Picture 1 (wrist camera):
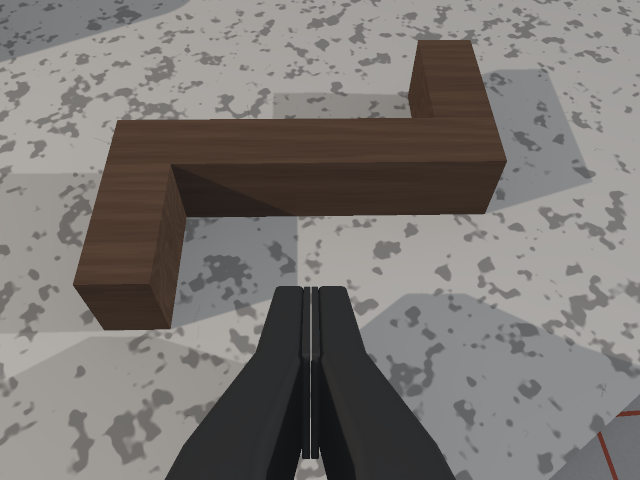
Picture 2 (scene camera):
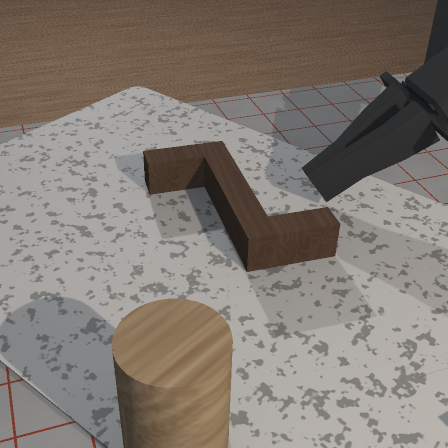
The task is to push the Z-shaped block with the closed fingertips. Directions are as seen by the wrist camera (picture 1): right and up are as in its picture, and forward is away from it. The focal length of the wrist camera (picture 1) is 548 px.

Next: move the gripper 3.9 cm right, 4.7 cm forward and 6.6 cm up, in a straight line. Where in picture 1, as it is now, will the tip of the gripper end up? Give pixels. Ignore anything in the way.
(431, 105)

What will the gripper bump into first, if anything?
The Z-shaped block

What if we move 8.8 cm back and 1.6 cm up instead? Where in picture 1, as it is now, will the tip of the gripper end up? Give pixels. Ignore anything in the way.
(293, 316)

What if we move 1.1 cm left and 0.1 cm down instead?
(265, 333)

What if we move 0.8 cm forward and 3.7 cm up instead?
(311, 181)
